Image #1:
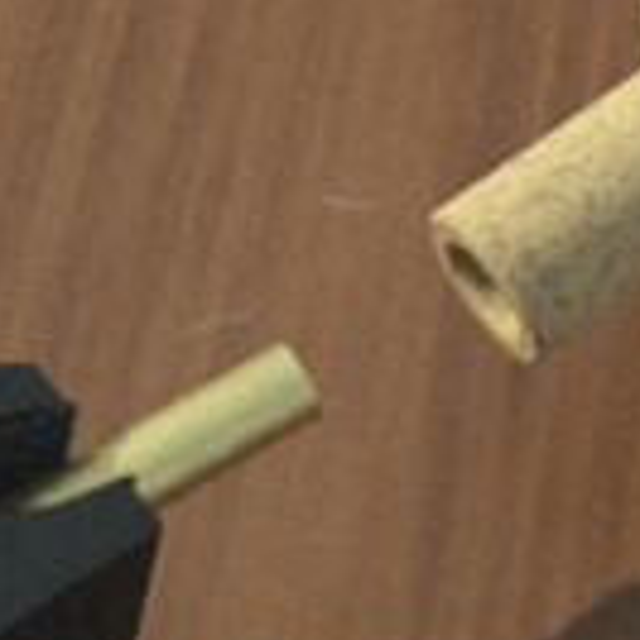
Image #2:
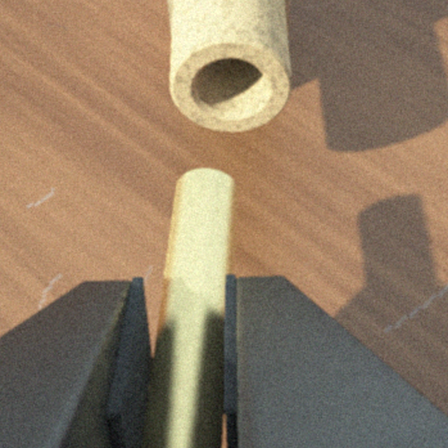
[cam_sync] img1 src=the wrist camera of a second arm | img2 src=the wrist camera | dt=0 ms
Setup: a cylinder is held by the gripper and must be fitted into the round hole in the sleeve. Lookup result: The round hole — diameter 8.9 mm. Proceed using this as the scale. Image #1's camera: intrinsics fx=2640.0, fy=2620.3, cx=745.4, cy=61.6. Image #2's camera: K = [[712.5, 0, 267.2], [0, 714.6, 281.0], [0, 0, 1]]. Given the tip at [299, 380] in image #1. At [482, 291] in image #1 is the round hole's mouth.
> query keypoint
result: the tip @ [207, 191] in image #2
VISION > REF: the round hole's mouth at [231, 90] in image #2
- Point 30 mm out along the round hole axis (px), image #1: [182, 502]
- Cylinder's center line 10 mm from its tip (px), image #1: [192, 442]
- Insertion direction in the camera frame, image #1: [0.76, -0.53, 0.37]
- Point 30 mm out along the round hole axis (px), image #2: [236, 291]
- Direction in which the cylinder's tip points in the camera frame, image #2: [0.02, -0.81, 0.59]
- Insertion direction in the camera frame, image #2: [-0.04, -0.84, 0.54]
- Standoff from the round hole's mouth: 17 mm
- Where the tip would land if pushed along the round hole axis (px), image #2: [207, 89]
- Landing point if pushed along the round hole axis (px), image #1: [461, 267]
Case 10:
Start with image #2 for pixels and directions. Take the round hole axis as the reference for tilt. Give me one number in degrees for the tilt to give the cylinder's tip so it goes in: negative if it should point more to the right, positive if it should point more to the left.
+4.1°
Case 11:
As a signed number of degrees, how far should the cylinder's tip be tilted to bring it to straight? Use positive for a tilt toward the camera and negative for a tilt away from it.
+2.9°
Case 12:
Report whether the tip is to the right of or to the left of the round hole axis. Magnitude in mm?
3 mm left
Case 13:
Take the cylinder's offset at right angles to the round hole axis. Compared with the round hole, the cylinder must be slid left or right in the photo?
Right
